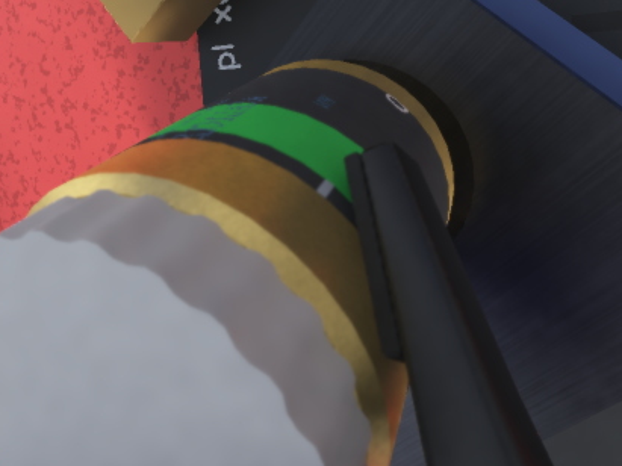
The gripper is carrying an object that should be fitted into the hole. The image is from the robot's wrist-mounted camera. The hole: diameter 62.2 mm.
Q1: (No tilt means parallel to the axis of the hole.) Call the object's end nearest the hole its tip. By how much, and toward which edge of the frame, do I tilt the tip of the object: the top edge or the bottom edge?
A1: 8° toward the bottom edge
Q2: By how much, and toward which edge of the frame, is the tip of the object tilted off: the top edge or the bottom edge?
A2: 8° toward the top edge
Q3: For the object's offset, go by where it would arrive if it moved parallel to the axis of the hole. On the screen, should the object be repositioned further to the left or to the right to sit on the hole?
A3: It should be repositioned further to the right.
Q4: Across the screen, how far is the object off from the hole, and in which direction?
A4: 3 mm to the left
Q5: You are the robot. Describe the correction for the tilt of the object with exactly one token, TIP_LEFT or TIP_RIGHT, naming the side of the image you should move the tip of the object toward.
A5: TIP_RIGHT
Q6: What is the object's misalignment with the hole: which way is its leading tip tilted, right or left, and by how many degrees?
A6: Left, 4 degrees
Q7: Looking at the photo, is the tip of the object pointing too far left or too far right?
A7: It's pointing too far left.
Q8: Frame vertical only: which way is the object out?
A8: Toward the top
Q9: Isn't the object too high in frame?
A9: Yes
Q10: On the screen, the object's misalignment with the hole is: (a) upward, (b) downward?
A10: (a) upward
